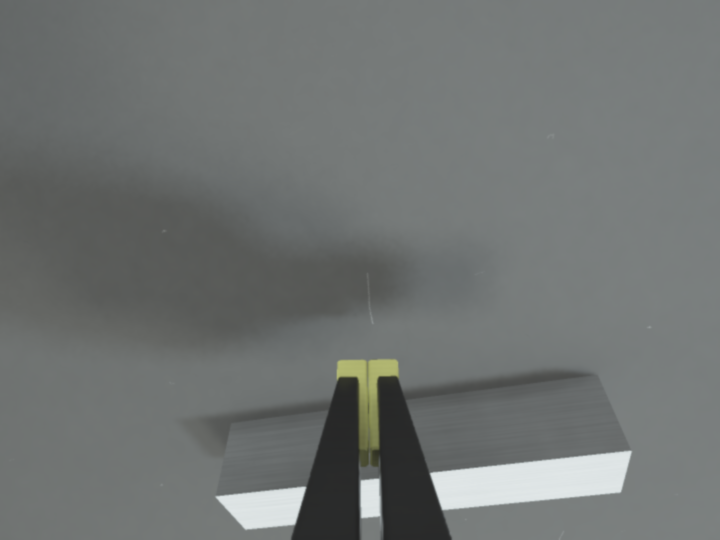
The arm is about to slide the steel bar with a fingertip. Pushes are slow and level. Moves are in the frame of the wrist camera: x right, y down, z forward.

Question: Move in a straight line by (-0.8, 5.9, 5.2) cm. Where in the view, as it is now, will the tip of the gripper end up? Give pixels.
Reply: (345, 492)

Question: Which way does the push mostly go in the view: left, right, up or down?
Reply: down

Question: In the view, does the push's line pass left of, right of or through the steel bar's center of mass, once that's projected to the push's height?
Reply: Left of it

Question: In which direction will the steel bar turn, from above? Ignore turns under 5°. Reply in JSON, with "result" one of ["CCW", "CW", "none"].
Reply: {"result": "CCW"}

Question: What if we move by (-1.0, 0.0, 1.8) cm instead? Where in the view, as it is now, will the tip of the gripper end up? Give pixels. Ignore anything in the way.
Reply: (335, 358)

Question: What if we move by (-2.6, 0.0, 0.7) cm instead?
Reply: (283, 364)

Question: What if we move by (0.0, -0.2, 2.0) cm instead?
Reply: (366, 351)

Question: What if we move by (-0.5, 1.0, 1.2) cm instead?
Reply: (351, 393)

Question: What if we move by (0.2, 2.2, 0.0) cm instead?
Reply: (376, 445)

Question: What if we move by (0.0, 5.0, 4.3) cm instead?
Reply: (365, 477)
